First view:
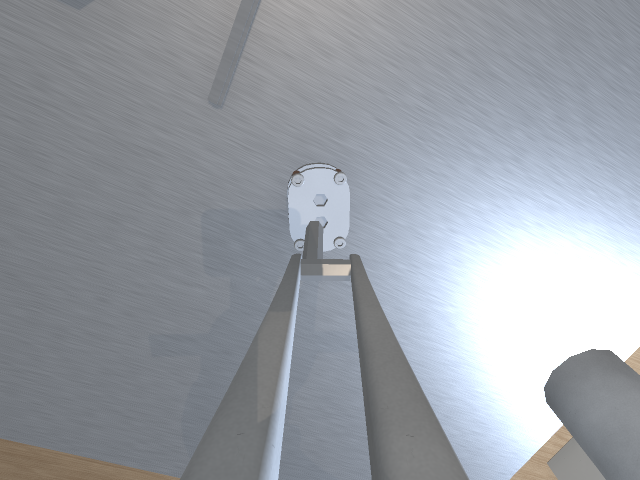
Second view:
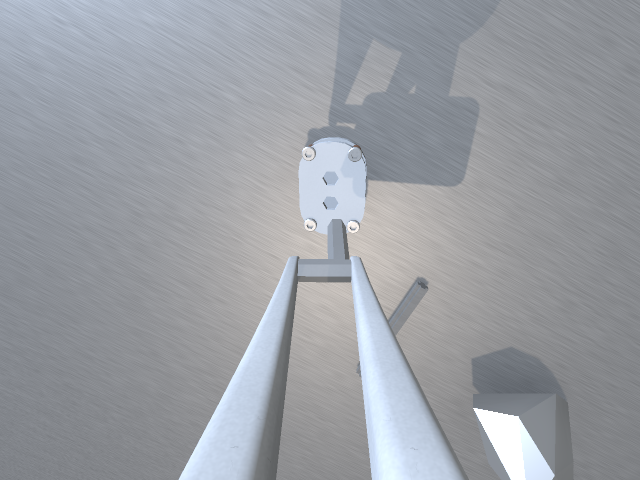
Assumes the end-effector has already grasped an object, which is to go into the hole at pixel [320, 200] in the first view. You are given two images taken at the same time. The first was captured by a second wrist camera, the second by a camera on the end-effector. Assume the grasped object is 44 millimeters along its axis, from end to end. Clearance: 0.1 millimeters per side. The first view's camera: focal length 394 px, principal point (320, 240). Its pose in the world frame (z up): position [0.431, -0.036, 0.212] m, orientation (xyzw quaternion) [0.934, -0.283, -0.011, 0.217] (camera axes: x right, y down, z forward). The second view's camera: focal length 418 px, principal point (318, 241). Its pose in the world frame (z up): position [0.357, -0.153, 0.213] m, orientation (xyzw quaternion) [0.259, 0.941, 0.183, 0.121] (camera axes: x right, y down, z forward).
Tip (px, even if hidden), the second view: (336, 226)
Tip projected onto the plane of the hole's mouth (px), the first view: (308, 203)
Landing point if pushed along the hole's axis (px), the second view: (342, 201)
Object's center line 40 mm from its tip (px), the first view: (311, 269)
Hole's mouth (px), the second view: (330, 203)
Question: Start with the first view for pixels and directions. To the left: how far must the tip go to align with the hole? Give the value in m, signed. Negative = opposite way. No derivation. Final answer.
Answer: -0.0064
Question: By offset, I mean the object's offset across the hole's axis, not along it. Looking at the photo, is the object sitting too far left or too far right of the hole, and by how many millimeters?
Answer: Too far left, 6.4 mm
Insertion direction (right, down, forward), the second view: [0.13, -0.41, 0.90]
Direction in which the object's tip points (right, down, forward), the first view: [0.01, -0.41, 0.91]
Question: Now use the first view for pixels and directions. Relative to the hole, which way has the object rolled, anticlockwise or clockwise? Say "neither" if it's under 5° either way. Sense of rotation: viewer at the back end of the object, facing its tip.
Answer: neither
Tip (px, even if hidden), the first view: (314, 227)
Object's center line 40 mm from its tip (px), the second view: (339, 270)
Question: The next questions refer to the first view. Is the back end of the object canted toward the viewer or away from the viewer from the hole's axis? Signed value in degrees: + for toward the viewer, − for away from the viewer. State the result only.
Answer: +2
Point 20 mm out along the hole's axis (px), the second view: (326, 217)
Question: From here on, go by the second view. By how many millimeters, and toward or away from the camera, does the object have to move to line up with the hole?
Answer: 3.0 mm away from the camera.
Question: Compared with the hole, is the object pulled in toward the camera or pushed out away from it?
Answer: Pulled in
